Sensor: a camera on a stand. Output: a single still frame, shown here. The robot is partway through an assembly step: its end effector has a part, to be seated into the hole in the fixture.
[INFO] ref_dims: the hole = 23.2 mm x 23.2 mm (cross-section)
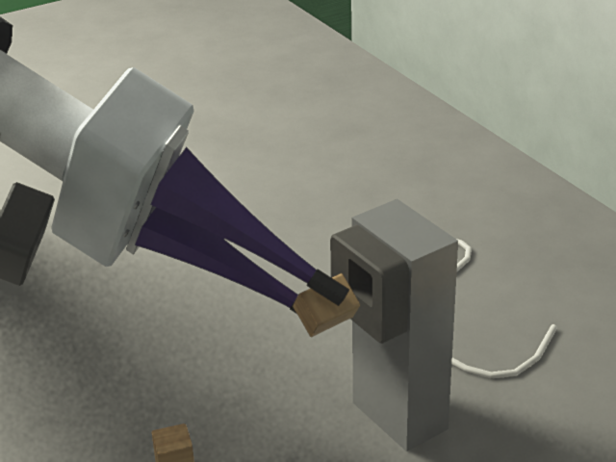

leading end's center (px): (347, 295)
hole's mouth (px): (360, 282)
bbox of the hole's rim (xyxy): [348, 257, 372, 308]
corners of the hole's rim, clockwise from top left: (348, 257), (372, 275), (372, 308), (348, 289)
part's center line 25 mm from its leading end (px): (309, 313)
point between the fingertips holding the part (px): (334, 309)
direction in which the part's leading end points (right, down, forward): [0.86, -0.39, 0.34]
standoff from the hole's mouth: 13.4 mm
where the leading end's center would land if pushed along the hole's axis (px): (366, 287)
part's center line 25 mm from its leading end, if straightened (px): (311, 311)

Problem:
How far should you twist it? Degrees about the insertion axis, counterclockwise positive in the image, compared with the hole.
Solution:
+33.5

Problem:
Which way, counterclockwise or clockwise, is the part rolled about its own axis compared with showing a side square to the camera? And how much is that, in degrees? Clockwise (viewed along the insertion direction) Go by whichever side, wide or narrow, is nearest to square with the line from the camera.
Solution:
counterclockwise, 13.1°

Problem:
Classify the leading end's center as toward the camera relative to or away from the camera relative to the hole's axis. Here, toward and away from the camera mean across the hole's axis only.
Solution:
toward

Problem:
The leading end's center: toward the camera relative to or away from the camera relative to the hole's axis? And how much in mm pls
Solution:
toward, 4.3 mm

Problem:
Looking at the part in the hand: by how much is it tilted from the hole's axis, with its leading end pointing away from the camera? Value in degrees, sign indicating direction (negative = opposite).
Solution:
-7.8

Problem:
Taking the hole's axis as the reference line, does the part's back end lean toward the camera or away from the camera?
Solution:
away
